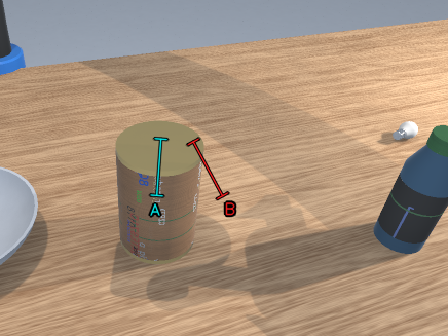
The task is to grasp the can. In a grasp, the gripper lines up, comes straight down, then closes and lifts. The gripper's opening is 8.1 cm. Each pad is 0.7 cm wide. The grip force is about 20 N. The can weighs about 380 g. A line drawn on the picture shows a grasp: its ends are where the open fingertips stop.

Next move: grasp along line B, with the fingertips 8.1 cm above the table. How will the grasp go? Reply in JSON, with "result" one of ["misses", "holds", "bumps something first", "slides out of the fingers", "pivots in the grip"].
{"result": "misses"}
